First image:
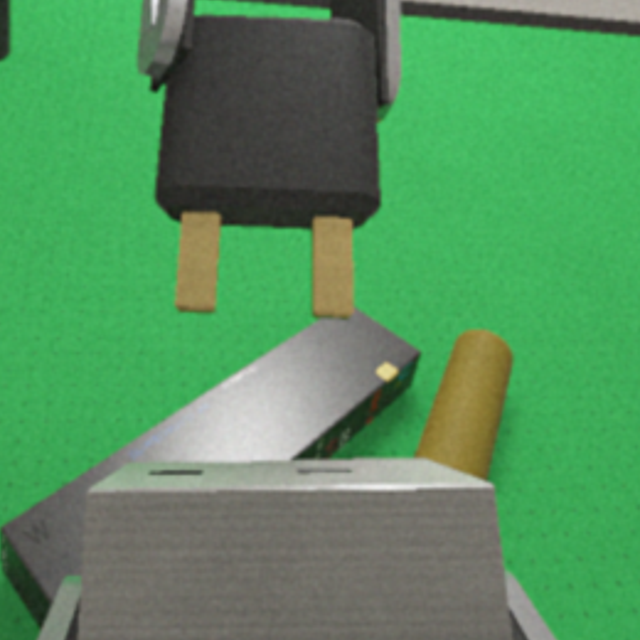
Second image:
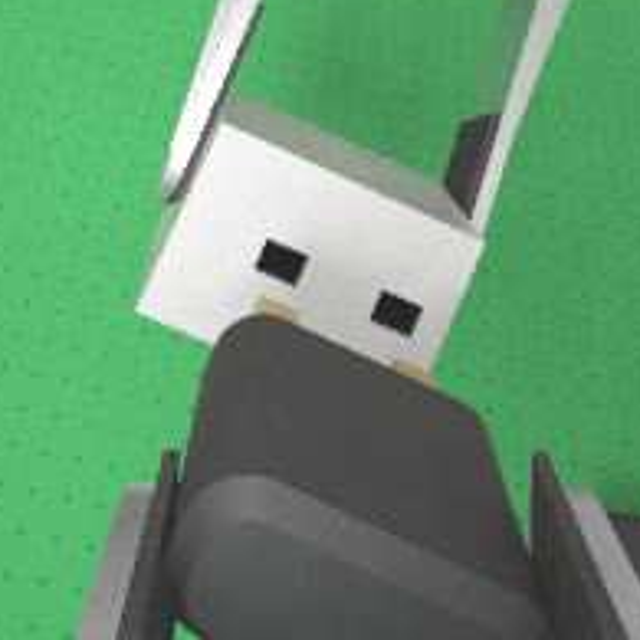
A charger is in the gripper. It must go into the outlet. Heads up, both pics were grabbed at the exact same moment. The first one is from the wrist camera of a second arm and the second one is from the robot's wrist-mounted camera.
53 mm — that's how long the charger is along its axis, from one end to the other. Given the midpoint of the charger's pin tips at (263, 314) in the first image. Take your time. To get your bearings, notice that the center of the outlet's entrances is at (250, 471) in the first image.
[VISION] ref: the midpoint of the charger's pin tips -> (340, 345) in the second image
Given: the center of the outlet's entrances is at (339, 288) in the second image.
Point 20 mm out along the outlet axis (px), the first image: (248, 331)
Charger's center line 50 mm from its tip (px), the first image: (271, 46)
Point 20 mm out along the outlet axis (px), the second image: (354, 340)
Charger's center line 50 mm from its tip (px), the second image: (360, 612)
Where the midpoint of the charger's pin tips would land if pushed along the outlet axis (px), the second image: (325, 284)
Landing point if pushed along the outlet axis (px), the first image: (267, 471)

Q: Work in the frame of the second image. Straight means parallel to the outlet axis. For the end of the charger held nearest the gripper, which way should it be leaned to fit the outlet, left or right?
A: right

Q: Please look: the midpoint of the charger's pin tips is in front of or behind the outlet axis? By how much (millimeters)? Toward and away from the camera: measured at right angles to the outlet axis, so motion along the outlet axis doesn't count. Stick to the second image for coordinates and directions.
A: In front, 1 mm

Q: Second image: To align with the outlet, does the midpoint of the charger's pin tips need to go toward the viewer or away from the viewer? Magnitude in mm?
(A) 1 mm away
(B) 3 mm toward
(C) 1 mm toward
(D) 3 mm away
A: A

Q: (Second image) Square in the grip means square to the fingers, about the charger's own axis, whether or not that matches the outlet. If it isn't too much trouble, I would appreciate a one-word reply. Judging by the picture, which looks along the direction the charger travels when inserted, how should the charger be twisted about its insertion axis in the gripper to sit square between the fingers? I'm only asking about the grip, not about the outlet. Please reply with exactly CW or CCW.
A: CCW

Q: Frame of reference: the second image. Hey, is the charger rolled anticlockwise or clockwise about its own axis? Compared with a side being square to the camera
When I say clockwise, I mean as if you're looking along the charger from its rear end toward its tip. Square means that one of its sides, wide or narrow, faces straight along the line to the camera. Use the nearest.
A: Clockwise

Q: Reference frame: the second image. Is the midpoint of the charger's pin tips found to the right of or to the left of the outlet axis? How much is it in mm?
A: Left, 2 mm

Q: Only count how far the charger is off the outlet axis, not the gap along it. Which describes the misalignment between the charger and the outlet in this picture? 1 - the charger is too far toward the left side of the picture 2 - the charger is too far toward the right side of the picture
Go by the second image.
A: 1

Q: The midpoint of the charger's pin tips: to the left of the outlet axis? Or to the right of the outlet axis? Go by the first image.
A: Right

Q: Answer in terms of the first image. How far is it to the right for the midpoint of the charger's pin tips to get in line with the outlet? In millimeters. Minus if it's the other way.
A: -2
